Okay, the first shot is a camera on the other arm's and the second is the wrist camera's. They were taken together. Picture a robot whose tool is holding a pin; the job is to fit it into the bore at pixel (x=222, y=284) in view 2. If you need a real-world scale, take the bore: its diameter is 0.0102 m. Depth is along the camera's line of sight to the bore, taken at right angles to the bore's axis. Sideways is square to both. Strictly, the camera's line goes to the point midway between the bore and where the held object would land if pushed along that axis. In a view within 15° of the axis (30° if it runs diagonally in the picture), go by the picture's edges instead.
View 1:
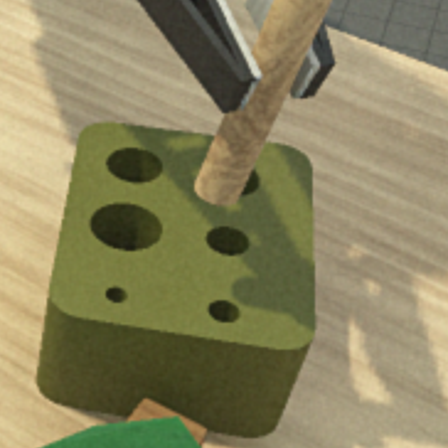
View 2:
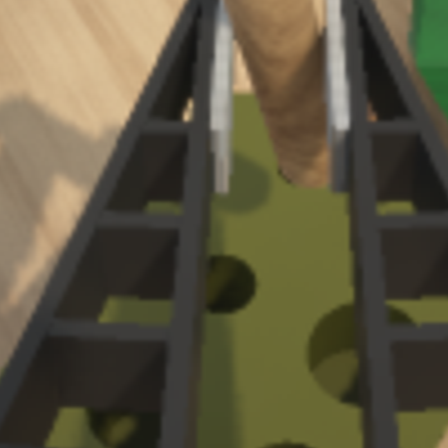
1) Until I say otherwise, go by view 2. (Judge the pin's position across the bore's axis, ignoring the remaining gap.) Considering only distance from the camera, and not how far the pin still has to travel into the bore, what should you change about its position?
Move it closer to the camera

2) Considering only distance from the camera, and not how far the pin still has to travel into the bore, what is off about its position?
It is too far from the camera

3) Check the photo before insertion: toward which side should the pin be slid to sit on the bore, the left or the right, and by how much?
The left, 13.3 mm

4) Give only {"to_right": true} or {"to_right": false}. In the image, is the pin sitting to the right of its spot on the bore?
{"to_right": true}

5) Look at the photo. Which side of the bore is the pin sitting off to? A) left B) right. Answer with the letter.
B

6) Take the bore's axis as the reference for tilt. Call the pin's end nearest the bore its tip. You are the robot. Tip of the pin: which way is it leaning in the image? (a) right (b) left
a
